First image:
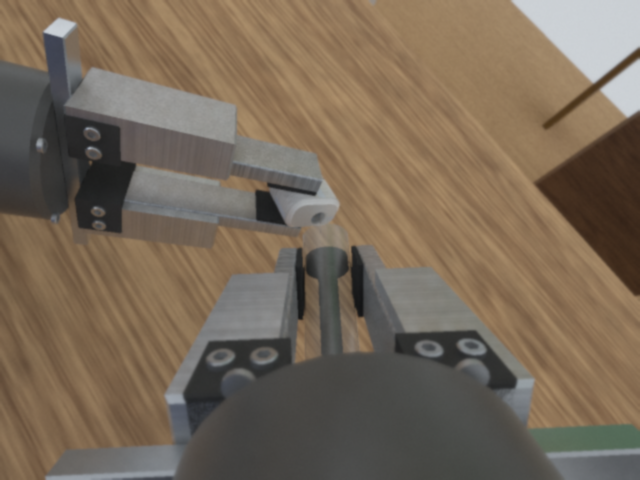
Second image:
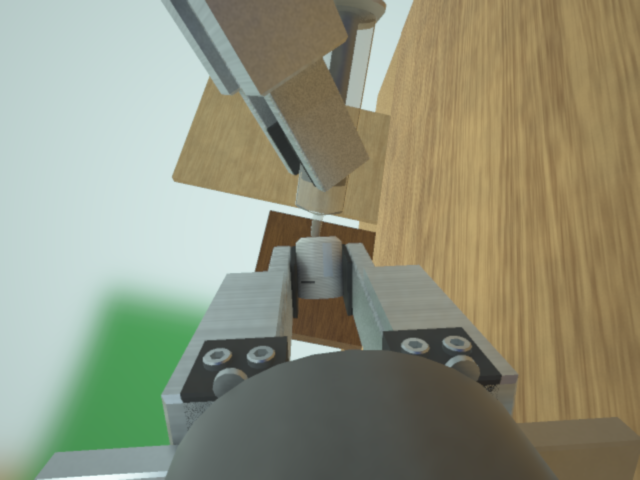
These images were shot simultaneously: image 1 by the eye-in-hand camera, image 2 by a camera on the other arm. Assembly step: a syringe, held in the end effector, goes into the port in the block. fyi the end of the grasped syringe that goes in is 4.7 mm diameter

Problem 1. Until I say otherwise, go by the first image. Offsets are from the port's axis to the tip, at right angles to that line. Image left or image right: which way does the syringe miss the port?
Image right

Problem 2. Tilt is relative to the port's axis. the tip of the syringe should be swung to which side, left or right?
left

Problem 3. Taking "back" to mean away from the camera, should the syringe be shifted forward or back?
back
